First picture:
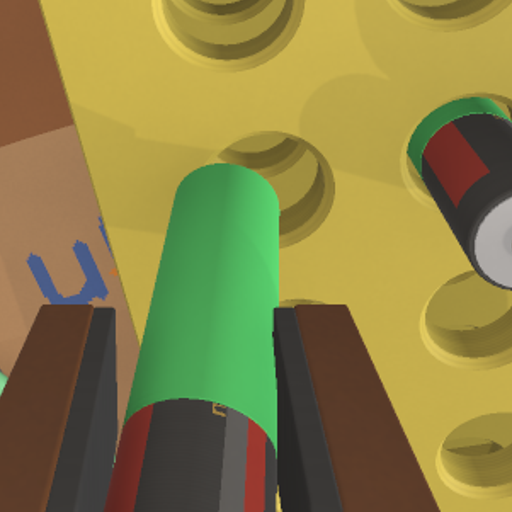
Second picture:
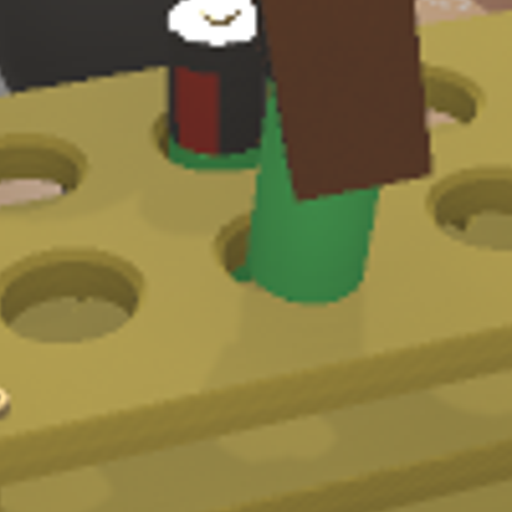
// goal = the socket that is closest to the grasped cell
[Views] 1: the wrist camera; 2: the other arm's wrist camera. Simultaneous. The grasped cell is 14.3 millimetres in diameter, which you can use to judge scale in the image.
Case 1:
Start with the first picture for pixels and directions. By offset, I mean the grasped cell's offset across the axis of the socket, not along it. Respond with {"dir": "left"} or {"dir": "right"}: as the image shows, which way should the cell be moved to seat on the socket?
{"dir": "right"}
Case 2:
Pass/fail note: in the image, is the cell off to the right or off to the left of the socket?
Off to the left
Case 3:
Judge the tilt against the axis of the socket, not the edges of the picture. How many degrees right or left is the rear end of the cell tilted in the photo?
8° left.
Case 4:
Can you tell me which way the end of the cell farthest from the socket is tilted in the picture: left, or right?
Left
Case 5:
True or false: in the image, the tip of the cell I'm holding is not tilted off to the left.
True
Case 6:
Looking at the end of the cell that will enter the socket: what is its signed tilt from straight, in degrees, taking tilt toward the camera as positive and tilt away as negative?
4°
